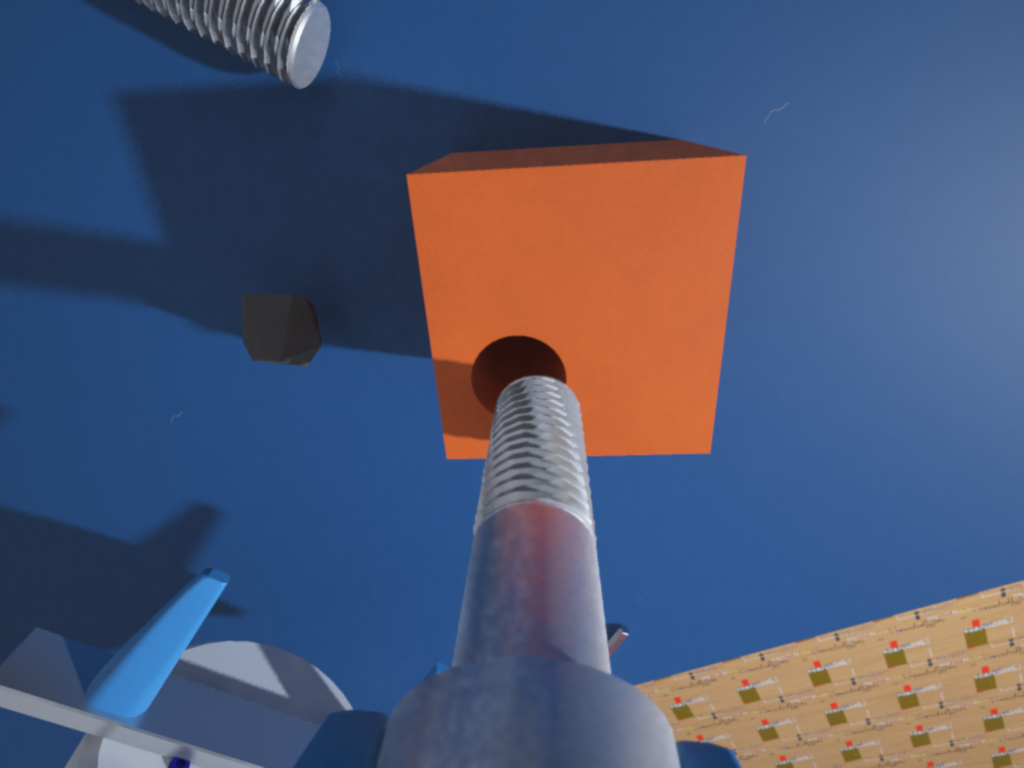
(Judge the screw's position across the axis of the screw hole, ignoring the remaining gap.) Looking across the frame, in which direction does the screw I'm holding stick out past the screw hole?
To the right.
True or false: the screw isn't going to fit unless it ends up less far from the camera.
True
